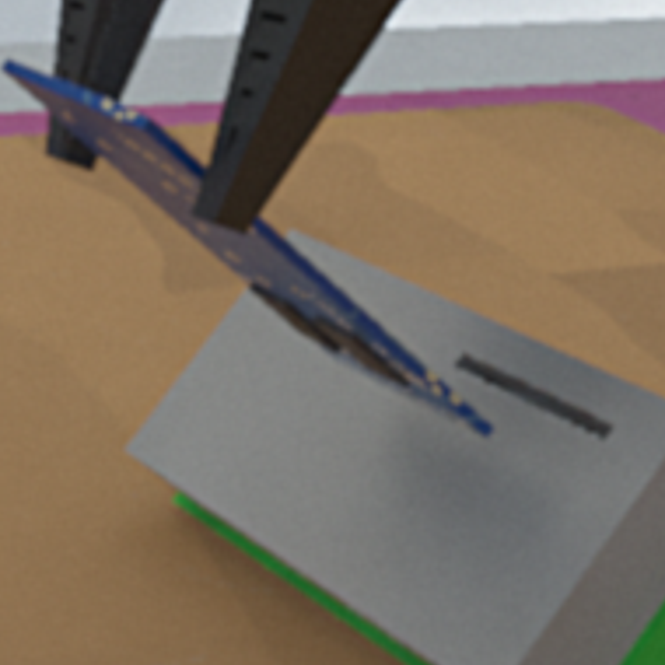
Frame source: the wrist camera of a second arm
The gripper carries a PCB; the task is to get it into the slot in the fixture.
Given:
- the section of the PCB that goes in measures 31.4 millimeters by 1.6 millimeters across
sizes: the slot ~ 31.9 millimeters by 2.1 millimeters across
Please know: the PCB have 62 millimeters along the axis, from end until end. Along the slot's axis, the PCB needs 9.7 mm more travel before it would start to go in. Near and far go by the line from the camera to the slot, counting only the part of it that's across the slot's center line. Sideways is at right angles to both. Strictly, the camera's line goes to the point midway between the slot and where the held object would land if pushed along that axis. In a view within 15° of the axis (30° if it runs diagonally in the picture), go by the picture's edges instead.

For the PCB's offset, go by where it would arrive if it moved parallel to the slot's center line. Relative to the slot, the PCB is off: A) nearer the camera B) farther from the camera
B

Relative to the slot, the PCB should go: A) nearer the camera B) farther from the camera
A

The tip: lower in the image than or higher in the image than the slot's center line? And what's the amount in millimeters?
Lower, 9.4 mm

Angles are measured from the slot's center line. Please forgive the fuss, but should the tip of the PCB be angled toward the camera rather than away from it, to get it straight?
Yes

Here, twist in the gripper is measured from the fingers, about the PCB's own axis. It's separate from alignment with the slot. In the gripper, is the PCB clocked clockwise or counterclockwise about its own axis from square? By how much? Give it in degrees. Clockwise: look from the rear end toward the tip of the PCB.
0.0°
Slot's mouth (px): [529, 394]
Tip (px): [413, 394]
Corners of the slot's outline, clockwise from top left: [462, 352], [614, 425], [603, 439], [453, 365]
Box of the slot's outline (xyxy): [453, 352, 614, 439]
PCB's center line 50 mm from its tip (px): [143, 155]
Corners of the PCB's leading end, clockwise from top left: [344, 351], [496, 428], [488, 439], [337, 362]
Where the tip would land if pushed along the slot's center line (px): [460, 435]
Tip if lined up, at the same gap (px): [483, 351]
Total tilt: 3.3°
